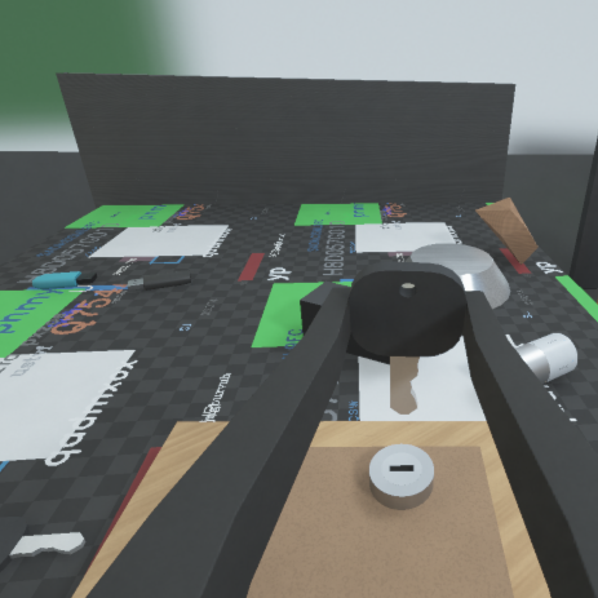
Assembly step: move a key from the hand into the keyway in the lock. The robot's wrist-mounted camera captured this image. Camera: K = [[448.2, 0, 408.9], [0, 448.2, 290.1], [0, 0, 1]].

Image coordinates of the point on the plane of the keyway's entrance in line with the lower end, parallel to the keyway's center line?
[402, 496]

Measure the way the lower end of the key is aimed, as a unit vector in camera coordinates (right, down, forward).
[-0.03, 0.78, 0.62]

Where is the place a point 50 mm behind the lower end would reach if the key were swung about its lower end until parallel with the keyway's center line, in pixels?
[408, 249]

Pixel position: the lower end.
[404, 411]

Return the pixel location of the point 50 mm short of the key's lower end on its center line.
[408, 271]

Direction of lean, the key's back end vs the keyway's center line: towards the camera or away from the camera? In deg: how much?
Towards, 11.7 degrees

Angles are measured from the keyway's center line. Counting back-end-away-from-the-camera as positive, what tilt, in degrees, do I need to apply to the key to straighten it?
11.7 degrees

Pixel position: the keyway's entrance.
[401, 468]

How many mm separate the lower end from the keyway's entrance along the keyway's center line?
36 mm

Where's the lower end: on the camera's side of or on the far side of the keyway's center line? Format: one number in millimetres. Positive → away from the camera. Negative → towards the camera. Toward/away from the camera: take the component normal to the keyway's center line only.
-11

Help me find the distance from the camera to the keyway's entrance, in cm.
16.7 cm
